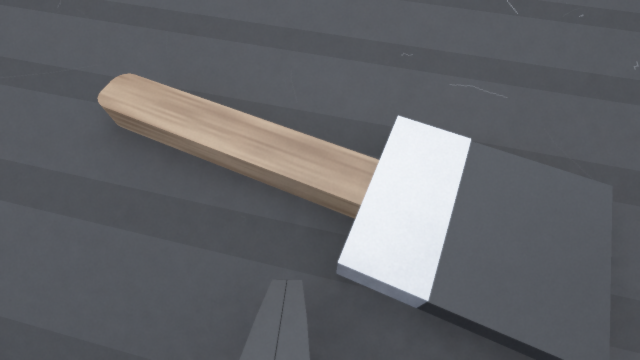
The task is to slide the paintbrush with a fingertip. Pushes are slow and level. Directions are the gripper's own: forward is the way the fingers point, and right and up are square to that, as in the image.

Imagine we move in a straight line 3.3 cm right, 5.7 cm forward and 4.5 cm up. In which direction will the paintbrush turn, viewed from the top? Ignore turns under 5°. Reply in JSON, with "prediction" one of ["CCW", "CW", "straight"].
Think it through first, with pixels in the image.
The push goes from (288, 292) to (383, 97).
In the image, it goes mostly up.
The center of mass is at (378, 193). Projected to the push's height, it's at (379, 189).
The push's line passes left of the center of mass.
Pushing up, left of the center of mass, turns it clockwise.
Answer: {"prediction": "CW"}

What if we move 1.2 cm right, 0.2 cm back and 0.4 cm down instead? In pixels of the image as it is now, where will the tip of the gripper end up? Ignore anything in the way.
(332, 307)

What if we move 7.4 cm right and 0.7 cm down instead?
(544, 313)
